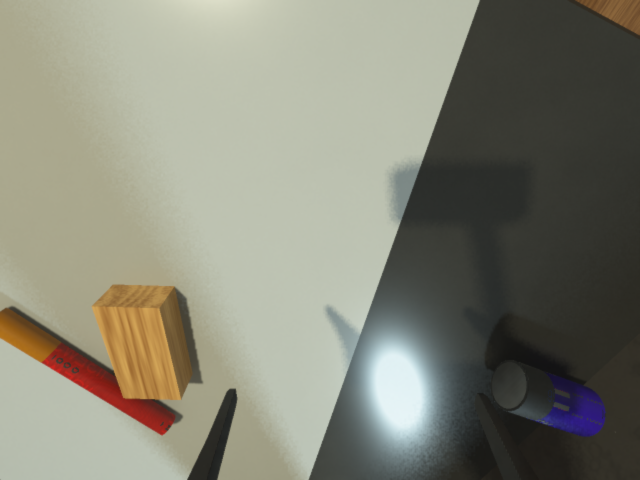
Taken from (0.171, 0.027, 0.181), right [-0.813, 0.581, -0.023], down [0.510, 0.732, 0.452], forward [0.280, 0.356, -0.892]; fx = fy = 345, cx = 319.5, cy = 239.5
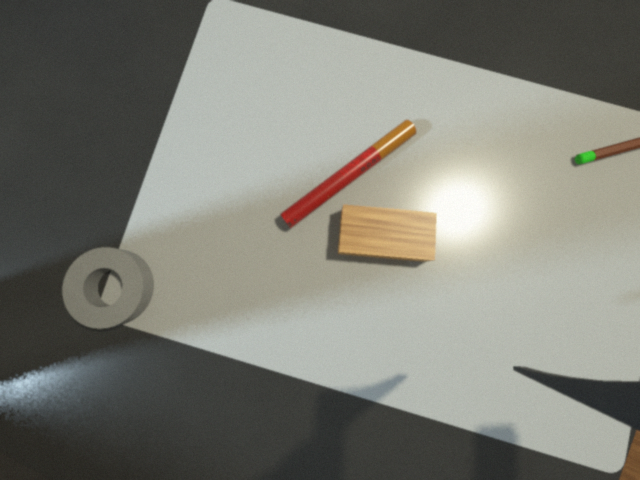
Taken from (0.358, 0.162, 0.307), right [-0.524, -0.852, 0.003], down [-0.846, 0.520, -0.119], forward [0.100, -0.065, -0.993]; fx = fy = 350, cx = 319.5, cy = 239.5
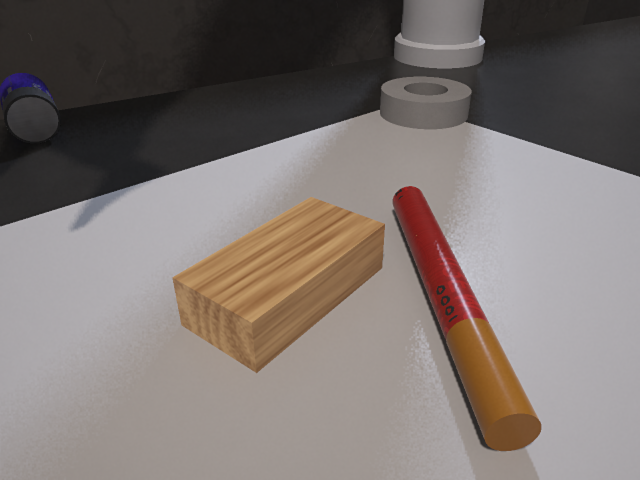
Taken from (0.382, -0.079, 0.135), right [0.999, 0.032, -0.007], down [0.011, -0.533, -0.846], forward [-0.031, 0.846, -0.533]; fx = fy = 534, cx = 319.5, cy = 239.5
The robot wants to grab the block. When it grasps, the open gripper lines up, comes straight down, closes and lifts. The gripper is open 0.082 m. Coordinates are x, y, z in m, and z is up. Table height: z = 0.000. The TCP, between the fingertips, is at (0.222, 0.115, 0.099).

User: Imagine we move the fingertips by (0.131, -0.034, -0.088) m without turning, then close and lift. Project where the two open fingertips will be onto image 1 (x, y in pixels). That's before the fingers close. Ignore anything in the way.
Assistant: (82, 325) and (208, 327)

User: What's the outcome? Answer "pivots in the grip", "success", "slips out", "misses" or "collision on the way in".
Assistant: success

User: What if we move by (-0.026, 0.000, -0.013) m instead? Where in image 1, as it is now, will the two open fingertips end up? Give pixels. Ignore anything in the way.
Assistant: (298, 336) and (530, 339)

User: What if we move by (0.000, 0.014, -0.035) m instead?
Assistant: (275, 345) and (458, 348)

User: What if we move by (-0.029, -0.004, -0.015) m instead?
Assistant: (298, 321) and (531, 324)

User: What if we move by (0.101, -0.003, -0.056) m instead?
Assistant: (125, 375) and (268, 378)

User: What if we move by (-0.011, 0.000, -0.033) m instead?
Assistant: (275, 317) and (471, 320)

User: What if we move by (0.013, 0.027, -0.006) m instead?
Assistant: (261, 432) and (468, 437)

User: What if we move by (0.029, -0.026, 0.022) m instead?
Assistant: (83, 446) and (371, 453)

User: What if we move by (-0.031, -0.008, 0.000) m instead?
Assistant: (294, 341) and (560, 345)
